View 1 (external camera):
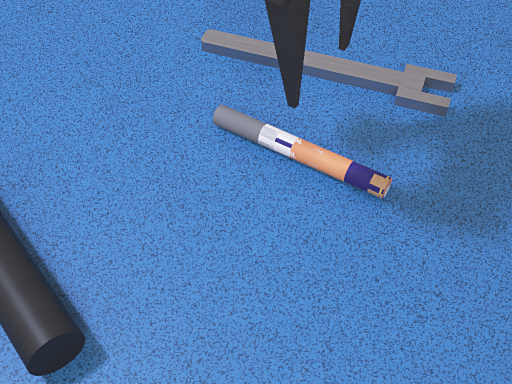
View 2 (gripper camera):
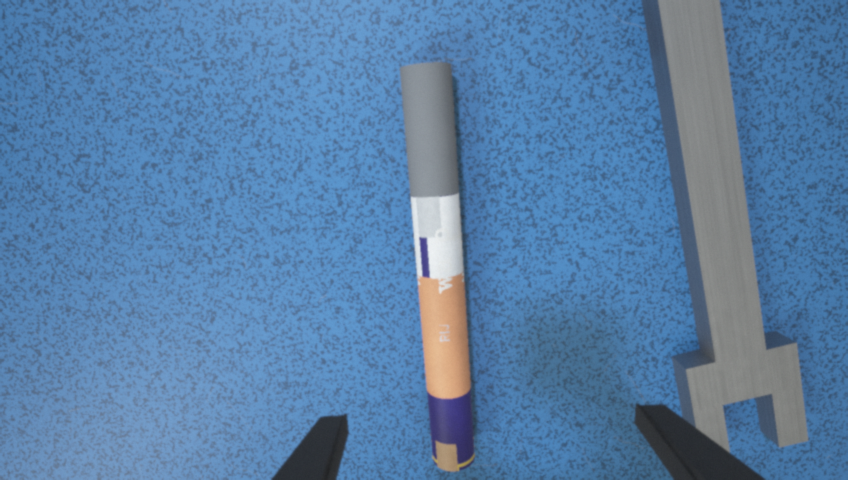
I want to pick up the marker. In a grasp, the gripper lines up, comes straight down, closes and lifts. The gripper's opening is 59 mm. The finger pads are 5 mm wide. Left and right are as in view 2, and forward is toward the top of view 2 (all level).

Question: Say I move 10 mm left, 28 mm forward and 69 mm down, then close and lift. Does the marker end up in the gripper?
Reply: Yes

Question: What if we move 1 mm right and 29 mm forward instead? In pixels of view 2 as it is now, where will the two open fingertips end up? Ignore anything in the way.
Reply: (348, 288) and (655, 275)

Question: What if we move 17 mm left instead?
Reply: (266, 422) and (551, 412)
